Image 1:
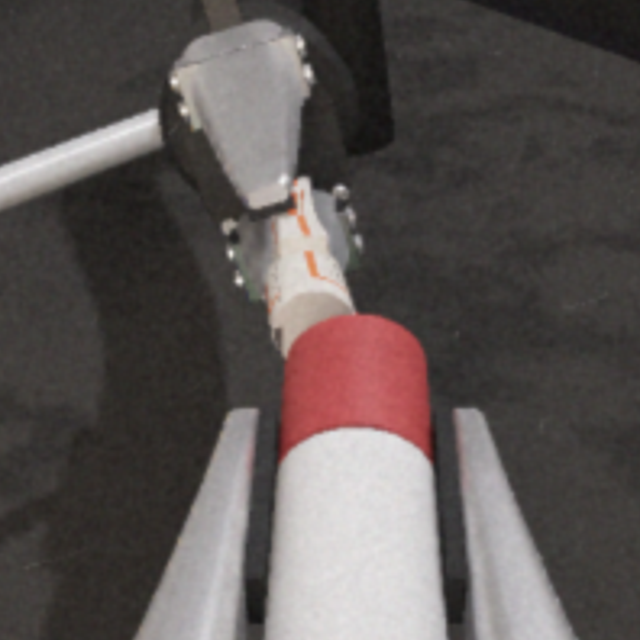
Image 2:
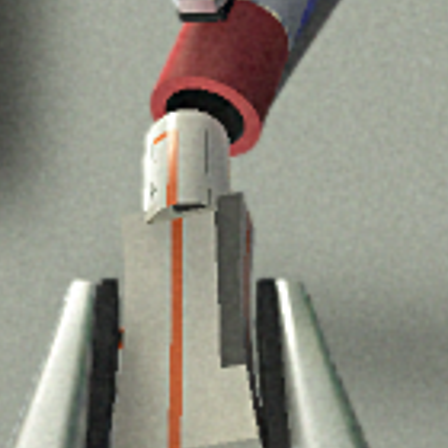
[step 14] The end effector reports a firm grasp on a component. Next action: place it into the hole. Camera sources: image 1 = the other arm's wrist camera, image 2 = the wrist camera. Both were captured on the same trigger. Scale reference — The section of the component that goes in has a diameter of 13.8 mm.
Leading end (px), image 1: (314, 329)
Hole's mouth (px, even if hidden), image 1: (355, 368)
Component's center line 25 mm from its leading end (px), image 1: (303, 280)
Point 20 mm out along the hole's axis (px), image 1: (355, 284)
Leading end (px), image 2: (187, 141)
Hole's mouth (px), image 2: (204, 118)
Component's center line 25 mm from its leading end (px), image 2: (188, 243)
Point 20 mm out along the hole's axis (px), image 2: (170, 202)
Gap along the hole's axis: 11.7 mm
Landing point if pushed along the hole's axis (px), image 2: (207, 92)
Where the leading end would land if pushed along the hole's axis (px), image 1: (312, 380)

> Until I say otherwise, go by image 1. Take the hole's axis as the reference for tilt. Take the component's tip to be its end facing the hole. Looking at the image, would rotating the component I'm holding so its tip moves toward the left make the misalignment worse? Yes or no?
No

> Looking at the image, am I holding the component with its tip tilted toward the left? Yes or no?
No

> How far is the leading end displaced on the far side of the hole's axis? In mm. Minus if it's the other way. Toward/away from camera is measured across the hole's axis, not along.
2.6

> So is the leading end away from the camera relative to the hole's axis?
Yes

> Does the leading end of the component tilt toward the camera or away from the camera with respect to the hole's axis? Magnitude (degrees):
20° toward

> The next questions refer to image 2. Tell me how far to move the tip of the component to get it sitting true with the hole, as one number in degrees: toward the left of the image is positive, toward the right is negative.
-14°

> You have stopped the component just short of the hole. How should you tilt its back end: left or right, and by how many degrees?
Left, 14°
